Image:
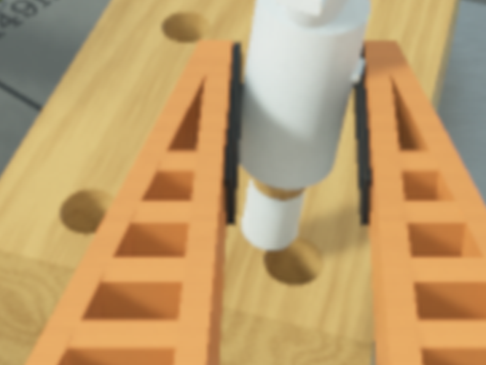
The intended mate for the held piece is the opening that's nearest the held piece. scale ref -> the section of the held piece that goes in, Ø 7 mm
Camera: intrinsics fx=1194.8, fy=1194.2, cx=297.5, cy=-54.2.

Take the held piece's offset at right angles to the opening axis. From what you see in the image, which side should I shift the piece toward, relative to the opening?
The right

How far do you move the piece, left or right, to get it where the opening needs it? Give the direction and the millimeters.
3.5 mm right

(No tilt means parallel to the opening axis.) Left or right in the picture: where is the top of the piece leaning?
Right

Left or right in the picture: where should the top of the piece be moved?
Left
